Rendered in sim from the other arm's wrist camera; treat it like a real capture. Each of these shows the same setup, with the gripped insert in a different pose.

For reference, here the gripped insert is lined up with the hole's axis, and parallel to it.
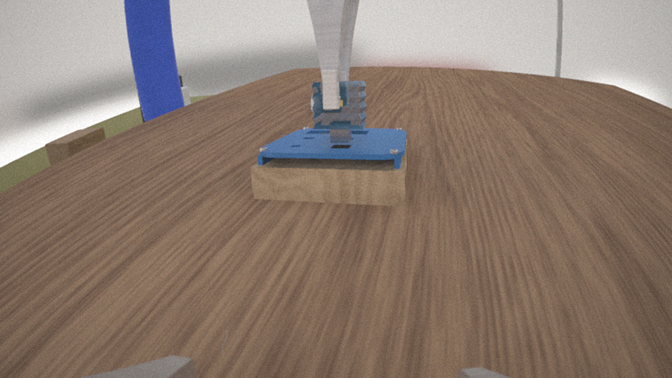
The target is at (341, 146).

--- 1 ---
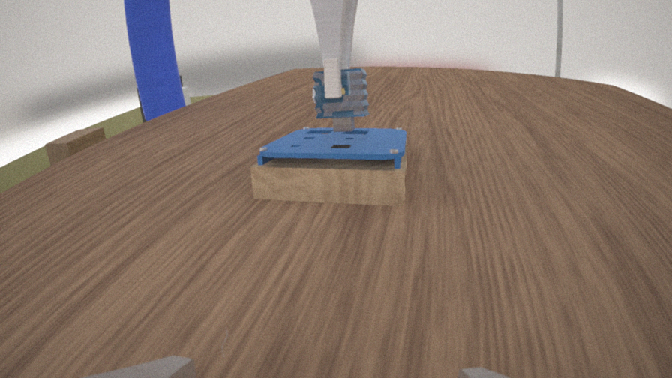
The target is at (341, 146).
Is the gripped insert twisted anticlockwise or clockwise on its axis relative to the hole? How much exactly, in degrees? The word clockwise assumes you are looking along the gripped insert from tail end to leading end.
0 degrees
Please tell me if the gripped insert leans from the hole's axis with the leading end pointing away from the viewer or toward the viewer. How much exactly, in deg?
Toward, 3 degrees
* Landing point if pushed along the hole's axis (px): (344, 146)

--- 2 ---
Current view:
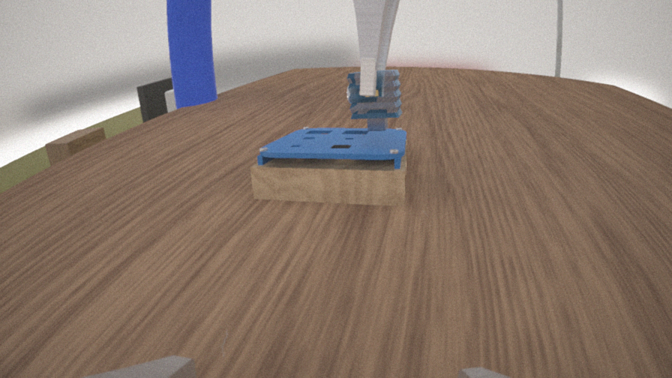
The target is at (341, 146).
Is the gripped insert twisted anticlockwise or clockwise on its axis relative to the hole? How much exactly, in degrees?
Clockwise, 5 degrees
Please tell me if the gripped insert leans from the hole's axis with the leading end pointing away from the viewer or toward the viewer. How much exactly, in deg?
Away, 3 degrees
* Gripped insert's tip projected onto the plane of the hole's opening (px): (378, 143)

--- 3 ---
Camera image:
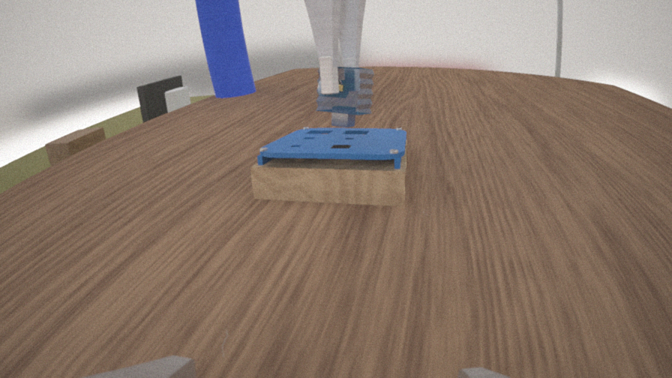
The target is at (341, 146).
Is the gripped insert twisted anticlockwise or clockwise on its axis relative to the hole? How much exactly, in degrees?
Clockwise, 16 degrees
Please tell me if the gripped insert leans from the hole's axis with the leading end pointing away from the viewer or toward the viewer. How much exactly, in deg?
0 degrees
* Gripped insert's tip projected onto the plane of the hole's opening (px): (343, 144)

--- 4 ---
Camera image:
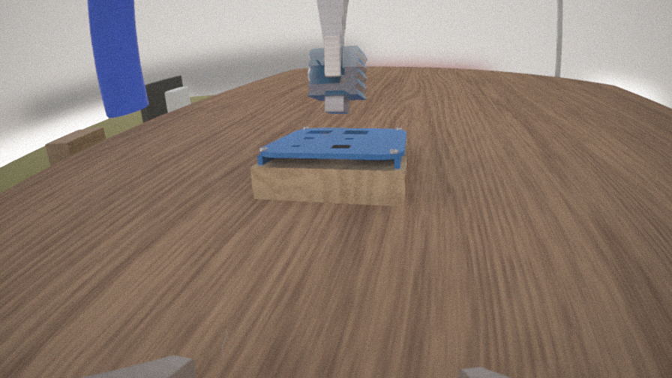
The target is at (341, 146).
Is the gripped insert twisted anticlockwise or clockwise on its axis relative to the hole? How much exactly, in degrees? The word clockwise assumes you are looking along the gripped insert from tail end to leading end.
Clockwise, 7 degrees
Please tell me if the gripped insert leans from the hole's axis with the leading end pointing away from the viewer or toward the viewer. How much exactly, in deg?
Toward, 12 degrees
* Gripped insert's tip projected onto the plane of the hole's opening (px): (338, 150)

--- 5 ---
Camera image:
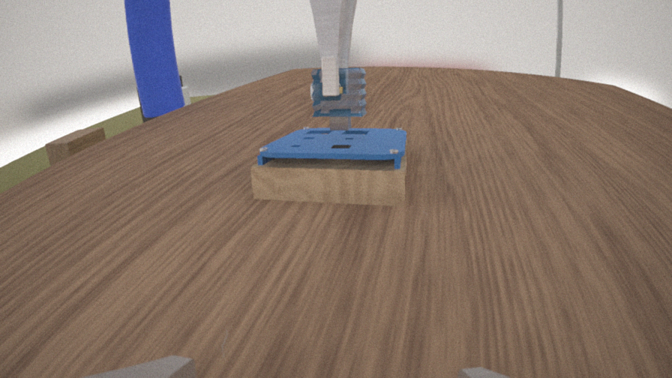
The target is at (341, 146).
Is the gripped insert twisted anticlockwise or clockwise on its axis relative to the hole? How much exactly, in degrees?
0 degrees
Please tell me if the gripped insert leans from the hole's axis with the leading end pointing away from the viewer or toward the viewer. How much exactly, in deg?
0 degrees
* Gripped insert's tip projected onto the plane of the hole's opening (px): (341, 146)

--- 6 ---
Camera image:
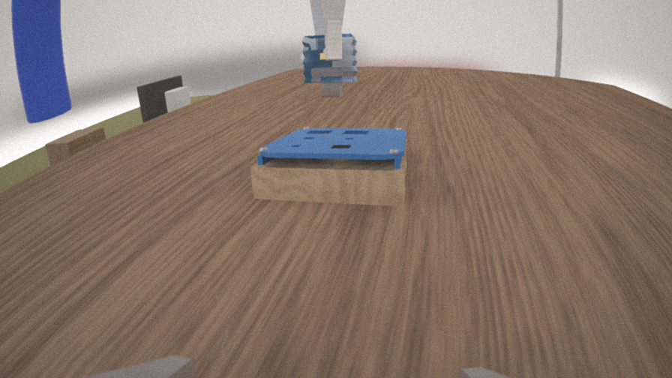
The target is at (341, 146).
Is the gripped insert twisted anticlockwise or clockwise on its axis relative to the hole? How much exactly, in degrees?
Anticlockwise, 2 degrees
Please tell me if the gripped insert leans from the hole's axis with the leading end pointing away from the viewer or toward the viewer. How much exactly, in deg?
Away, 1 degree
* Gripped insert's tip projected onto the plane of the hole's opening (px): (333, 146)
